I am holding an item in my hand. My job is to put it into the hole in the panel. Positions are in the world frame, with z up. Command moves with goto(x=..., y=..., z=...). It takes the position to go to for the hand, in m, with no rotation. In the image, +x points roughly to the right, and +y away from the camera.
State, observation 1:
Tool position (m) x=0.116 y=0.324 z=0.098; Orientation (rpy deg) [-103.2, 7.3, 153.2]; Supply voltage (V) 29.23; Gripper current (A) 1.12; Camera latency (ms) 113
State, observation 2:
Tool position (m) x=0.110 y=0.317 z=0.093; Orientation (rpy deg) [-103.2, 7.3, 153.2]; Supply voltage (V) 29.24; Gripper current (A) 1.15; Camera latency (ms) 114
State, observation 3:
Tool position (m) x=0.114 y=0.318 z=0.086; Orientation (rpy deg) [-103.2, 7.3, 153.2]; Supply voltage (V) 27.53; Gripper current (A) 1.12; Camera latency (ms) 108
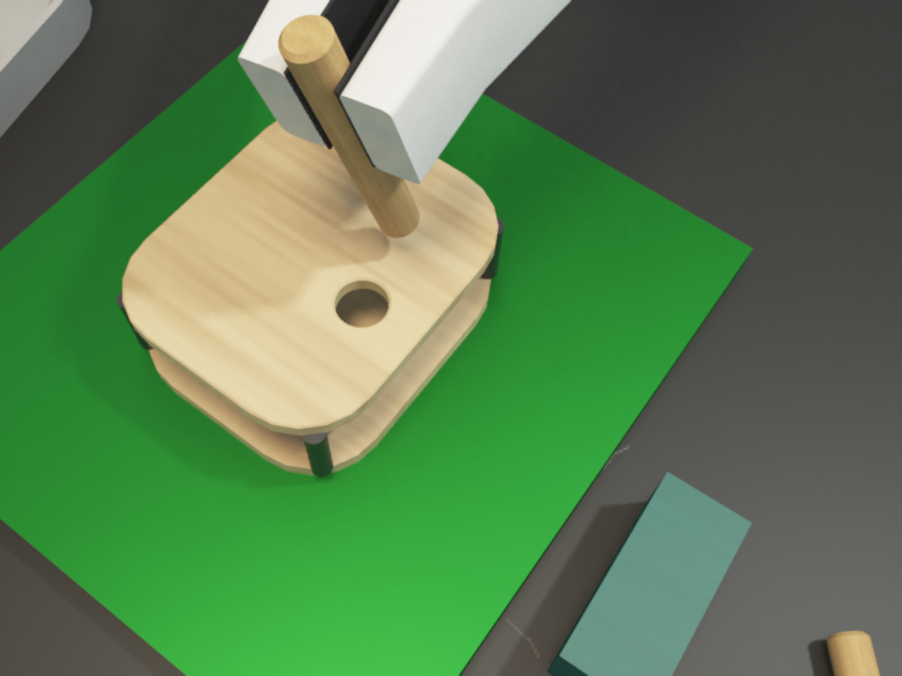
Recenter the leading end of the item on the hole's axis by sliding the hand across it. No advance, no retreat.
goto(x=0.107, y=0.302, z=0.086)

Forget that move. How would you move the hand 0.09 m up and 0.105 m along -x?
goto(x=0.009, y=0.318, z=0.176)
